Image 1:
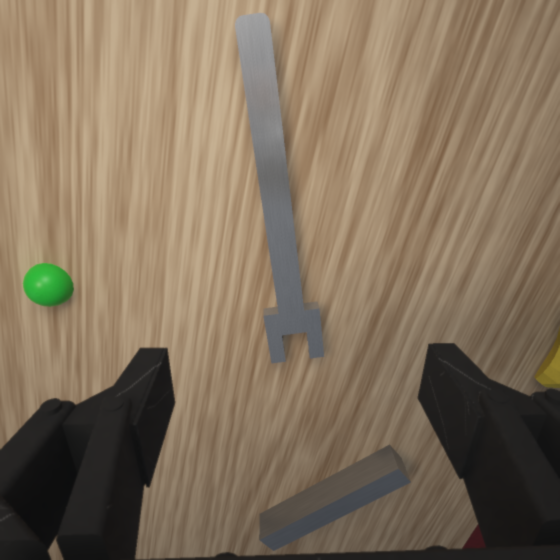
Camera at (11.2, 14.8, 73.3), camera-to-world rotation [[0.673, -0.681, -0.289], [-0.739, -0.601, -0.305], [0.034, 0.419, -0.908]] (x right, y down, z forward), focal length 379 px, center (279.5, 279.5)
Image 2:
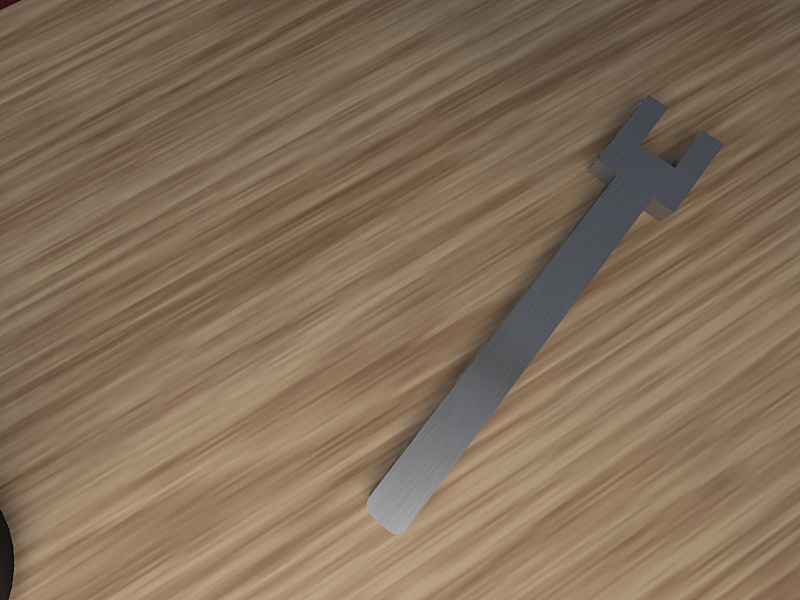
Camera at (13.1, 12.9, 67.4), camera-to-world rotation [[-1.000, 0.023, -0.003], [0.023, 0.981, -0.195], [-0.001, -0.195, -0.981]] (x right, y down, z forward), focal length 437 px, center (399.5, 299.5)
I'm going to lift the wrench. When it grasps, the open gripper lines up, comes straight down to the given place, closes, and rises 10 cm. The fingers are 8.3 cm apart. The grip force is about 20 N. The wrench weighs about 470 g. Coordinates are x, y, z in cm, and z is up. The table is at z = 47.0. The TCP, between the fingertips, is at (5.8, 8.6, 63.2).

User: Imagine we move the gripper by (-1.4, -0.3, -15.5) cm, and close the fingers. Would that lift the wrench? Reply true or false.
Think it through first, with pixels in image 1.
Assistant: Open fingertips: (213, 248) and (329, 247)
Their height above the table: 0.7 cm
Way in: clear.
The fingers overlap it by 0.5 cm from their tips.
Width at the pads: 2.1 cm
Once gripped, the pads press on it head-on.
Weight: about 470 g
Center of mass: (280, 232), 1.1 cm horizontally from the middle of where it's gripped
The pads can hold that.
Answer: true

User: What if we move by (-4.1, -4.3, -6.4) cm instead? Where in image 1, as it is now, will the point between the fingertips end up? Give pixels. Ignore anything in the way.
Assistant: (295, 385)

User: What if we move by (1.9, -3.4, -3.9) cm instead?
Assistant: (377, 332)
